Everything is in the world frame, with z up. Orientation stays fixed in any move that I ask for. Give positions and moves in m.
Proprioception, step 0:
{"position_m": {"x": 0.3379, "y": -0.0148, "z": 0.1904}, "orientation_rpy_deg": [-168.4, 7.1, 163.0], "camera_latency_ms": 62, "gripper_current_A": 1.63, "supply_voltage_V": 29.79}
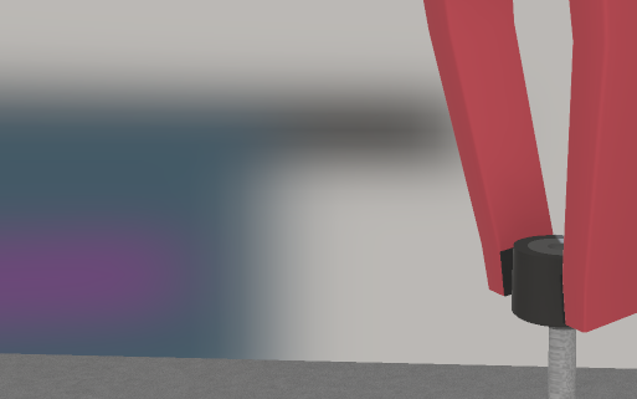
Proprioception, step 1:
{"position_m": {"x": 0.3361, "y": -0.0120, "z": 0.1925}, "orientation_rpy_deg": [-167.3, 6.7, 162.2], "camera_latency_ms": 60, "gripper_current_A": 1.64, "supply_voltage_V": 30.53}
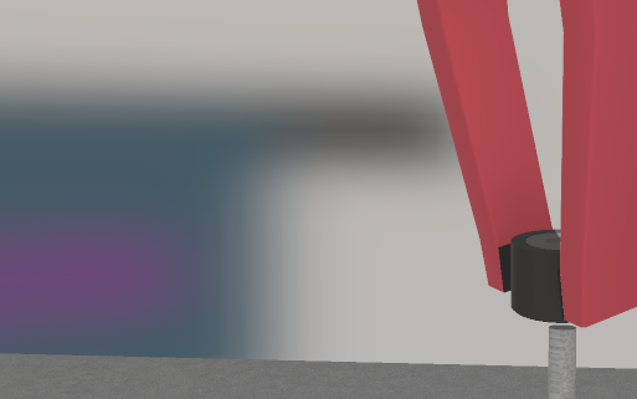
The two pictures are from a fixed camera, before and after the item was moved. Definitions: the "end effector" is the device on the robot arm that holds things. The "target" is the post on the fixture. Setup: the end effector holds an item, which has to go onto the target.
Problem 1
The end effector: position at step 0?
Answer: {"x": 0.3379, "y": -0.0148, "z": 0.1904}
